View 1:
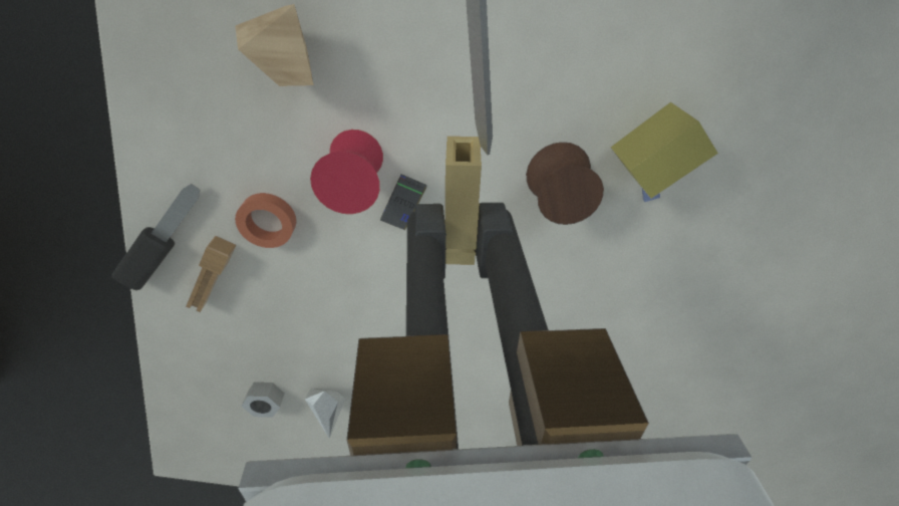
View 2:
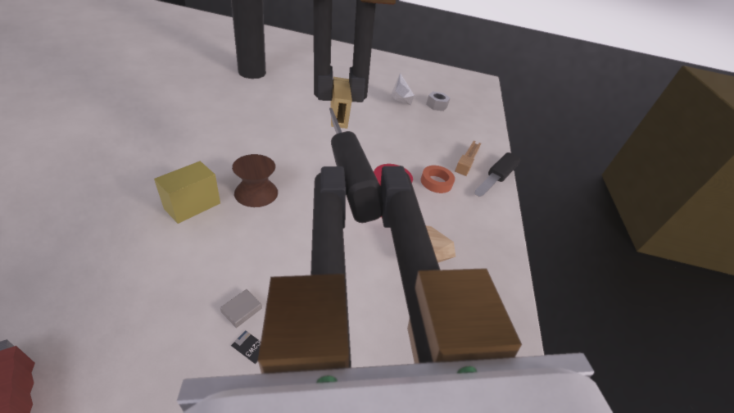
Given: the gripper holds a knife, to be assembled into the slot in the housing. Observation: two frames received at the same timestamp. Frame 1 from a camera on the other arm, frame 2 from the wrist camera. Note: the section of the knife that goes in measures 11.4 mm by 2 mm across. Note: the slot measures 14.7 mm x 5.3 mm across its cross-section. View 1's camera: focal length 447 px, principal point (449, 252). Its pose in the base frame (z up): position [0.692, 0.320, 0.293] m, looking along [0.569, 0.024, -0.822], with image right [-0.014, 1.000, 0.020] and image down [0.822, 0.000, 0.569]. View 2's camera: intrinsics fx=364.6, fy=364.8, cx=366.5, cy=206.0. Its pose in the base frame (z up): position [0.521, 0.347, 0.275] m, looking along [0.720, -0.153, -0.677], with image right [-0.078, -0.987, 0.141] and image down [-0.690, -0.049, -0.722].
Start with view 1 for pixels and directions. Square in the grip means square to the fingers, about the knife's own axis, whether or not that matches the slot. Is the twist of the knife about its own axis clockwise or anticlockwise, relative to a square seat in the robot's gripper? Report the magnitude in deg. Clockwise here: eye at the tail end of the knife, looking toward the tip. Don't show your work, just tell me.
anticlockwise, 11 degrees

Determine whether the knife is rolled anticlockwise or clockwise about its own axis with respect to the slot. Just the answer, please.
anticlockwise

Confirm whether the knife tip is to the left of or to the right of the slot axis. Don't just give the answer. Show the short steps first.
Tip at (485, 150), slot at (463, 150)
Gap along the axis ≈ 0.3 mm
Pushed straight in, it lands at (484, 151)
Its miss has a component of 21.6 px to the right
Scale that way ≈ 2.89 px/mm
Offset = 21.6 / 2.89 = 7.5 mm
Final answer: right

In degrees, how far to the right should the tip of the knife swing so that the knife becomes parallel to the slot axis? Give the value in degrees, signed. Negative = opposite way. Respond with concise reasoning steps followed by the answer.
Tip at (485, 150)
30 mm back along its center line: (479, 62)
If it were straight, that would be at (491, 59)
The difference has a component of 12.0 px to the left
At about 3.34 px/mm, that's 12.0 / 3.34 = 3.6 mm
Its tail end leans asin(3.6 / 30) = 7° that way, so its tip points to the right
Final answer: -7

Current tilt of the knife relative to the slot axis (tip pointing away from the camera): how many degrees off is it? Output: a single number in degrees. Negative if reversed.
4

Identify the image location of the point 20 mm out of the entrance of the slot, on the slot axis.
(465, 92)

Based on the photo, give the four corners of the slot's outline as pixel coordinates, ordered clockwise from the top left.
(456, 140), (470, 140), (471, 160), (455, 160)

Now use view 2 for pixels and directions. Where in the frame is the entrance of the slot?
(341, 113)

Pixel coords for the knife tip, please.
(330, 112)

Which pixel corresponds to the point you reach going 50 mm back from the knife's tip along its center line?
(343, 143)

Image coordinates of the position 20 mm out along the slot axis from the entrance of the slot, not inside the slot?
(342, 126)

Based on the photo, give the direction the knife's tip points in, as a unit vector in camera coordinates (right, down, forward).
[-0.22, -0.57, 0.79]

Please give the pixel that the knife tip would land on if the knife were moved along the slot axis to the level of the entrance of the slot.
(330, 112)
